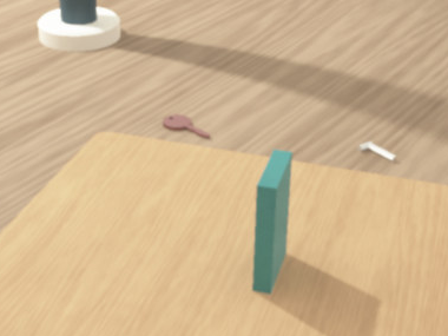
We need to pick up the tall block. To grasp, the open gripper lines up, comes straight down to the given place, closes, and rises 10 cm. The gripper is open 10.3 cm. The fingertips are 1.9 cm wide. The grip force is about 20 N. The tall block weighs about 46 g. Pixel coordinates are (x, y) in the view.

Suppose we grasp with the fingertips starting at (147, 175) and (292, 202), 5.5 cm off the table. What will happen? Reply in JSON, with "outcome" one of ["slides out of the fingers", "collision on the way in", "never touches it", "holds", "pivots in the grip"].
{"outcome": "slides out of the fingers"}
